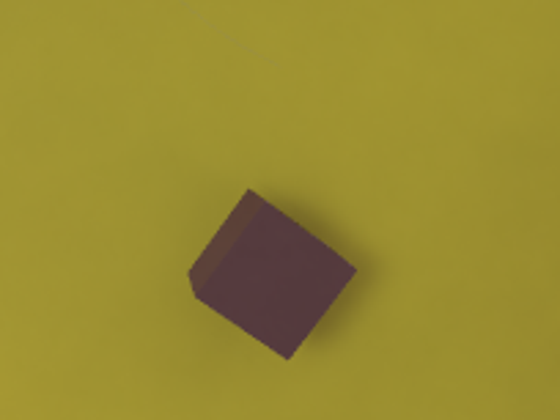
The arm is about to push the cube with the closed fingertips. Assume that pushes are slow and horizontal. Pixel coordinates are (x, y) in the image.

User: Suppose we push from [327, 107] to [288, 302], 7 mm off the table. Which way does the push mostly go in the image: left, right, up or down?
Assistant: down

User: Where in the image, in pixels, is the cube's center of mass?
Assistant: [268, 270]

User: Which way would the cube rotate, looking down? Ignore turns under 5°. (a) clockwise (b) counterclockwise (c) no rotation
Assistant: a
